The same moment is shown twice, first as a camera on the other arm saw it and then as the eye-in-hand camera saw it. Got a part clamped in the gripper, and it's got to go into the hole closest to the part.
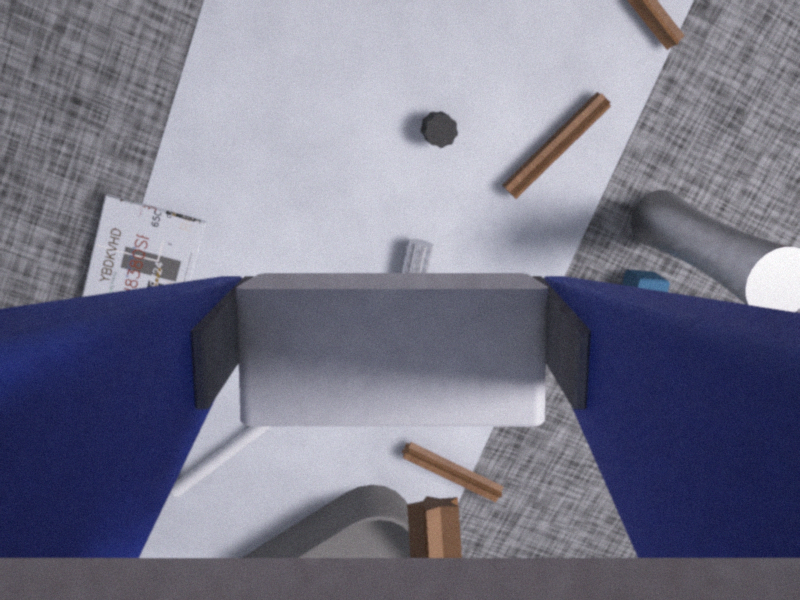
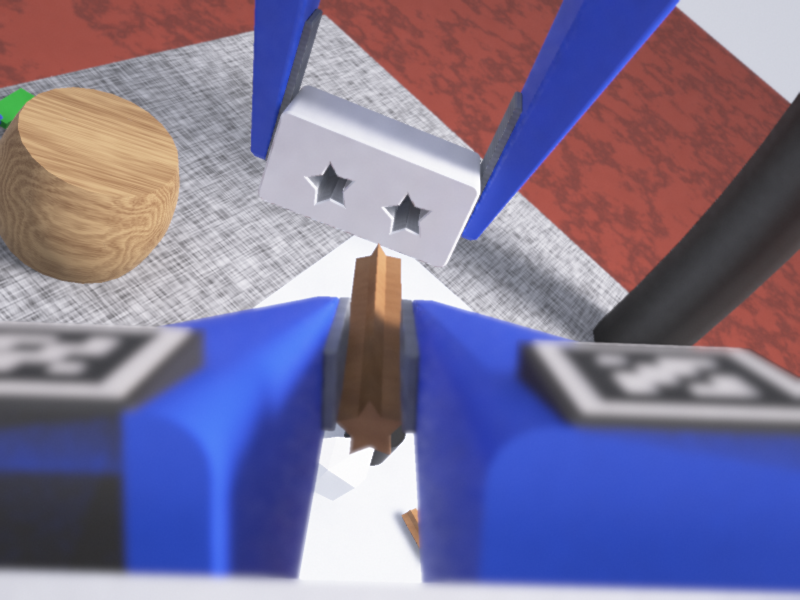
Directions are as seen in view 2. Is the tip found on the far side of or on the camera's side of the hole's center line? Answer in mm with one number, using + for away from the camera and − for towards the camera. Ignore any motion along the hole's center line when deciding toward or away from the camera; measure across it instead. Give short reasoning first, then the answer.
View 2: tip at [378, 265], hole at [406, 216]
View 1: tip at [435, 502], hole at [453, 404]
Let g be the gap along the axis, d the offset away from view 2's camera, and s the offset to the right in view 2
s ≈ -3.9 mm
In view 2 it looks 13.0 mm out along the axis: 0.42 g + 0.91 d + 0.02 s = 13.0
In view 1 it looks 20.2 mm out along the axis: 0.96 g - 0.27 d + 0.02 s = 20.2
Solving: g = 22.3 mm, d = 4.1 mm
Answer: 4.1
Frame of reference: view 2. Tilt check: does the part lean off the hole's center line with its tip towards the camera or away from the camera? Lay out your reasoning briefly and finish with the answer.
If it were straight, the part would be seen about 29° from end-on
It's seen about 23° from end-on
Its tail end leans 29 - 23 = 6° towards the camera, so its tip points away from the camera
Answer: Away
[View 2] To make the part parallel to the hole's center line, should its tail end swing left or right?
Left
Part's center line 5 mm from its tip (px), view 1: [436, 526]
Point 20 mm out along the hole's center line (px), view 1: [452, 501]
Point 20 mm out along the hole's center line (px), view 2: [398, 250]
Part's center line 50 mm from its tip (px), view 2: [372, 368]
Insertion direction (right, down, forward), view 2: [0.10, -0.50, 0.86]
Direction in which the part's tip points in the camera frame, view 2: [0.00, -0.43, 0.90]
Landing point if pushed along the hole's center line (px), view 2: [388, 226]
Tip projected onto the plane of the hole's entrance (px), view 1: [435, 397]
